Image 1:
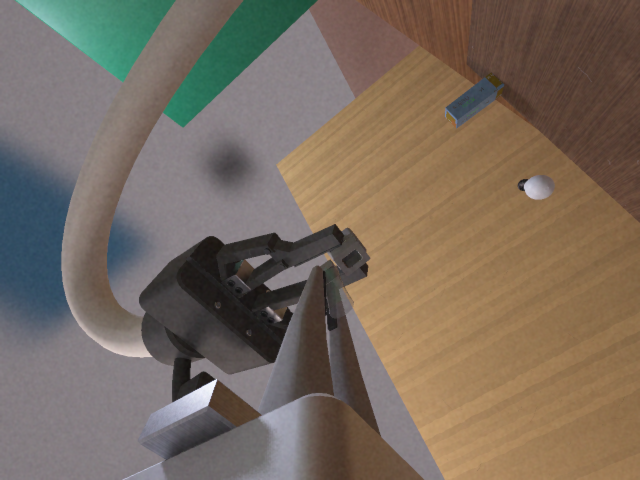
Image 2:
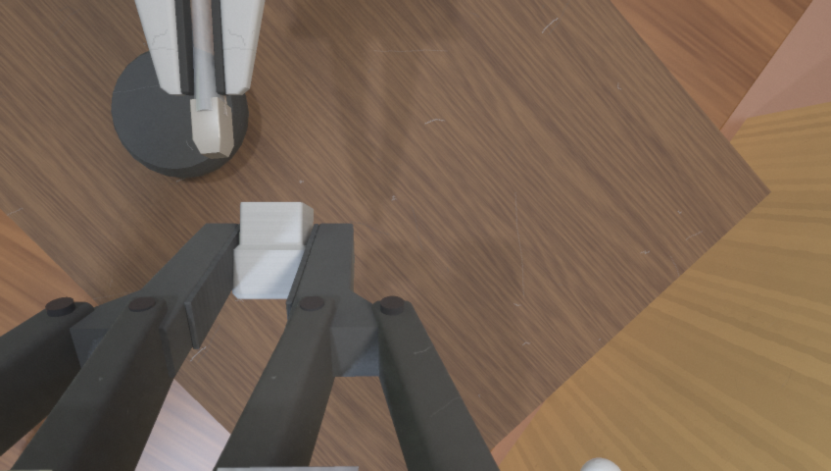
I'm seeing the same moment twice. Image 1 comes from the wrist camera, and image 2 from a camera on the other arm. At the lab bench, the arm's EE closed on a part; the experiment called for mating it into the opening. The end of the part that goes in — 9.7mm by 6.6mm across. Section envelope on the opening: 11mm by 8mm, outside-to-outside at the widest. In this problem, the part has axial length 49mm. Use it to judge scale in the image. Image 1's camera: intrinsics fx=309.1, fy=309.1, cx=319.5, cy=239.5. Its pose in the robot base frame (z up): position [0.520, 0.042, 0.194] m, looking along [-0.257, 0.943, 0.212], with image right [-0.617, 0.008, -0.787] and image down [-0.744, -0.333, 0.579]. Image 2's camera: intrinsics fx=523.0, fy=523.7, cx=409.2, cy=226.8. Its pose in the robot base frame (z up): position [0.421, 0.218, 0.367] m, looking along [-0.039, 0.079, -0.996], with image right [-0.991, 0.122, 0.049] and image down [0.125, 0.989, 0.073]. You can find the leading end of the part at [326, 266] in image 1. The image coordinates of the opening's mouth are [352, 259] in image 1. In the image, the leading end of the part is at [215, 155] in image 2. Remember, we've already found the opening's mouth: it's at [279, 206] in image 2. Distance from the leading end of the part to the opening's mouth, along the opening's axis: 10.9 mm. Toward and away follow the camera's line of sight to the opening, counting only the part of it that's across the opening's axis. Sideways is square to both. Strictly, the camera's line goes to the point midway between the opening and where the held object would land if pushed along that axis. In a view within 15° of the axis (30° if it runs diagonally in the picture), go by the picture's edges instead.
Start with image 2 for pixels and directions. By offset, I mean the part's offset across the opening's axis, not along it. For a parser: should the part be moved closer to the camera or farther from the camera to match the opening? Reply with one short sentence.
It should be moved farther from the camera.

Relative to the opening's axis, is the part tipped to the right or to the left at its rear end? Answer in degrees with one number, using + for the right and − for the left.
-5.0

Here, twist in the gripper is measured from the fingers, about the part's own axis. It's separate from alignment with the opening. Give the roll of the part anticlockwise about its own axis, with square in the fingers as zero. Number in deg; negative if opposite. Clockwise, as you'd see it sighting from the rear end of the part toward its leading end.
0.0
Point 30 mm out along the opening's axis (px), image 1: [367, 281]
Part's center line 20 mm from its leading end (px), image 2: [209, 74]
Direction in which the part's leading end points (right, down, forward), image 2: [0.09, 0.99, -0.05]
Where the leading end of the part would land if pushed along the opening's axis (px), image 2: [214, 200]
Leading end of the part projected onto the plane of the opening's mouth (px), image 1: [322, 258]
